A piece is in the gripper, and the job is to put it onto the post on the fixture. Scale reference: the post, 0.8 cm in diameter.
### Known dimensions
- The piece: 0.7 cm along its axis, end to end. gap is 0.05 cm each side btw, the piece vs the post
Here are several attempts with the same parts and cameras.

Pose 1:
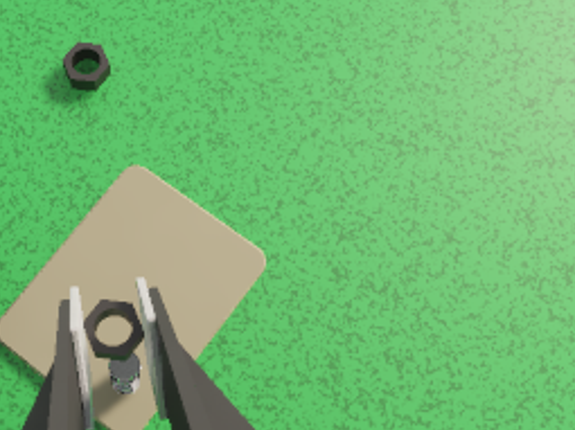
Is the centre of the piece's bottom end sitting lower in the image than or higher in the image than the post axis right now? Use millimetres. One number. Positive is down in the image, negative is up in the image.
-6.9
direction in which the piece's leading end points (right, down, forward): [0.08, 0.35, 0.93]

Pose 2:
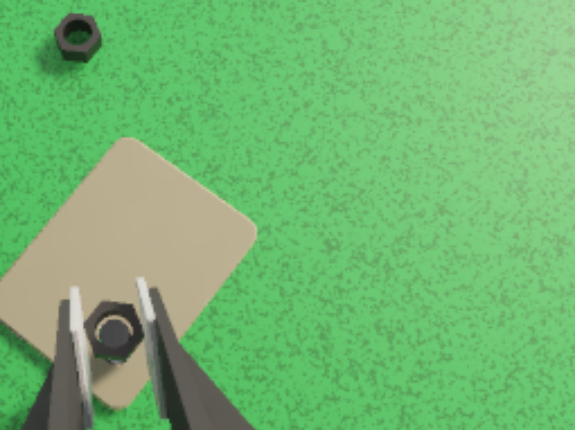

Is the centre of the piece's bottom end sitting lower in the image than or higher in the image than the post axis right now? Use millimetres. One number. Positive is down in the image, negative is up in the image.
0.0
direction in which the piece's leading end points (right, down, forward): [0.05, 0.29, 0.96]

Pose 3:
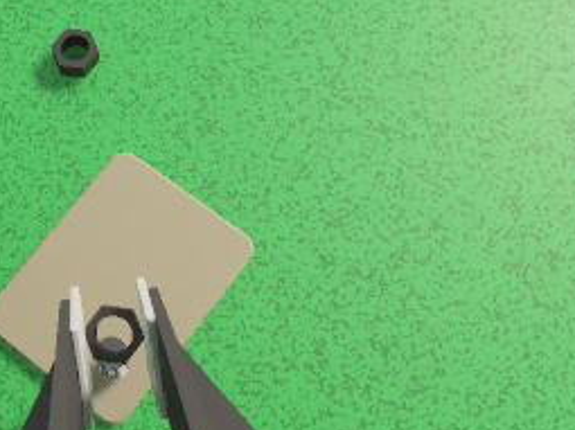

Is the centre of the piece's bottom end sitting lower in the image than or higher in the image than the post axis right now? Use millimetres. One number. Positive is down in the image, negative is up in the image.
-4.0
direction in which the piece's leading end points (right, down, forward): [0.09, 0.03, 1.00]

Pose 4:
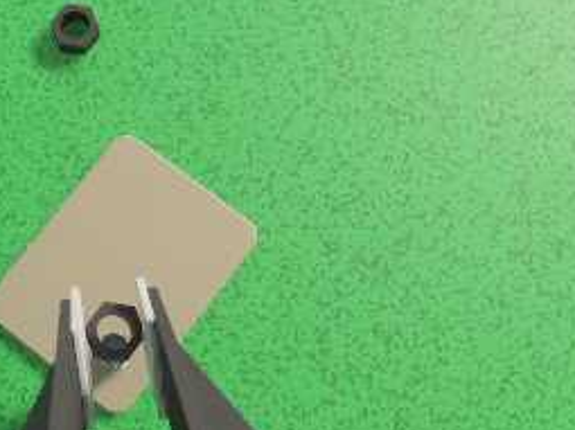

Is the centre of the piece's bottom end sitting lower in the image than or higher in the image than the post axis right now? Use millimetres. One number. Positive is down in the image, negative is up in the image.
-3.5
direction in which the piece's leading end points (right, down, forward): [-0.11, 0.23, 0.97]

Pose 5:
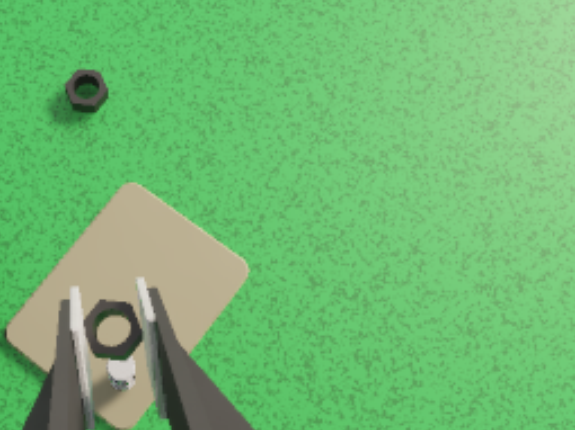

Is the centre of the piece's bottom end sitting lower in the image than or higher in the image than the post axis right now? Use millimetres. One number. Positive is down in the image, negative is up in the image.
-3.7
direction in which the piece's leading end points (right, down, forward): [0.15, 0.33, 0.93]

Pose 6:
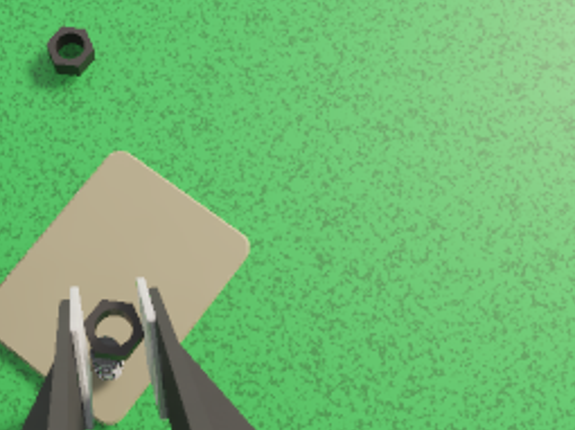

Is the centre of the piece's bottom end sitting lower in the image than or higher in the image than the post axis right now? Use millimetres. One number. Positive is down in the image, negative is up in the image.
-3.9
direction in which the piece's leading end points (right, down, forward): [0.05, 0.34, 0.94]

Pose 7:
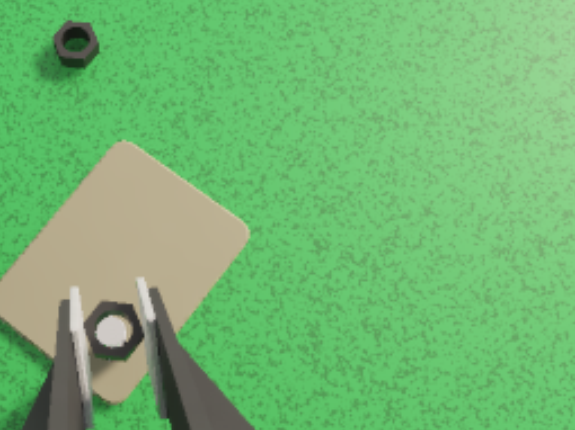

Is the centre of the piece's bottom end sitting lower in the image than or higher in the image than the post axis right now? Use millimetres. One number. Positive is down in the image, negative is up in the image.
2.2
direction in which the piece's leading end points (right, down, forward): [0.07, 0.29, 0.96]

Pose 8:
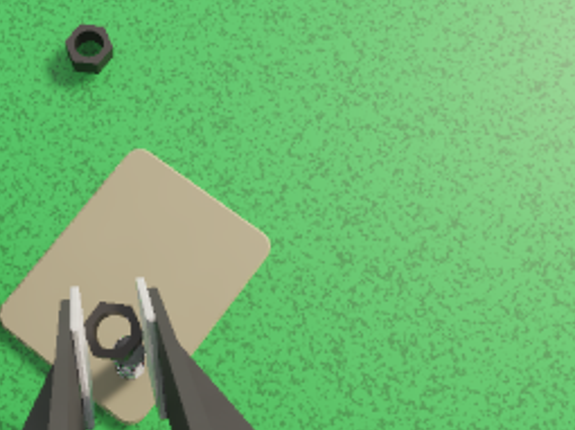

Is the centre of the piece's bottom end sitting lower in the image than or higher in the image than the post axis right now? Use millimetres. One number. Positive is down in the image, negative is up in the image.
-4.1
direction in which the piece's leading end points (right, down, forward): [0.14, 0.22, 0.96]
